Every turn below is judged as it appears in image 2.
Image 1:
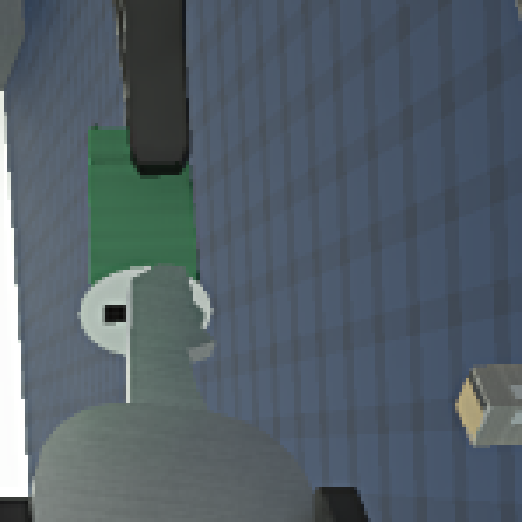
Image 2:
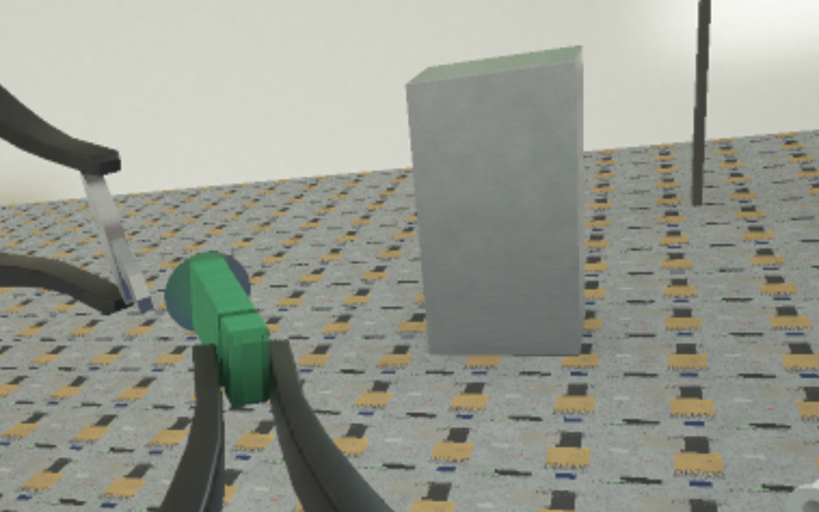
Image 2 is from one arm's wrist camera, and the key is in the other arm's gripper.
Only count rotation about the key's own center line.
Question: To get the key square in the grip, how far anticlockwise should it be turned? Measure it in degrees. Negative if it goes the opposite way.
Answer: -11
